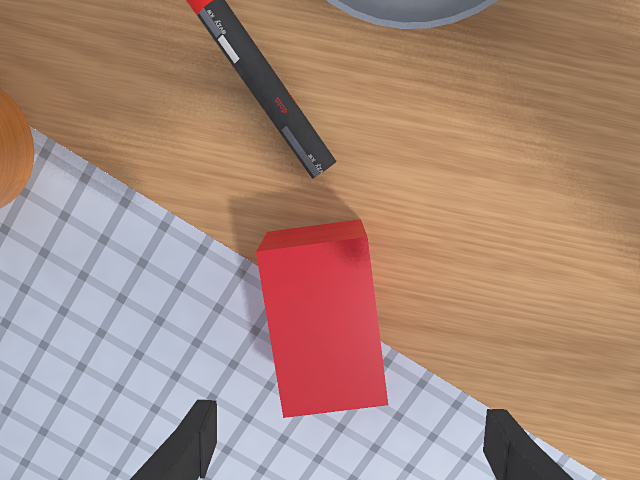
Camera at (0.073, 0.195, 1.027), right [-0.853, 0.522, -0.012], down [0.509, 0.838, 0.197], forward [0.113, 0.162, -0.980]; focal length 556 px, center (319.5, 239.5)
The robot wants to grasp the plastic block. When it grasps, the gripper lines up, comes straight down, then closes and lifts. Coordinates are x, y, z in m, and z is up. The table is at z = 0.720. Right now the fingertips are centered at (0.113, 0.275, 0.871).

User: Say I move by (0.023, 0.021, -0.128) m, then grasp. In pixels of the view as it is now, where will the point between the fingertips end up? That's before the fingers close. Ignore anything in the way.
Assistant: (324, 352)

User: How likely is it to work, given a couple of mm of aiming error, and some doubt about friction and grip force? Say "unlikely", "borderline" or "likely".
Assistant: likely

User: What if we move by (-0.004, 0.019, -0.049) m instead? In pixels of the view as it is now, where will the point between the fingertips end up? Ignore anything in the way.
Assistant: (378, 394)

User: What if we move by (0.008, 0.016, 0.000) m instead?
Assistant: (353, 478)

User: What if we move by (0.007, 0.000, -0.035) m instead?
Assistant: (330, 385)

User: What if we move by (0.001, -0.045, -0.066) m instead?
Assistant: (286, 256)
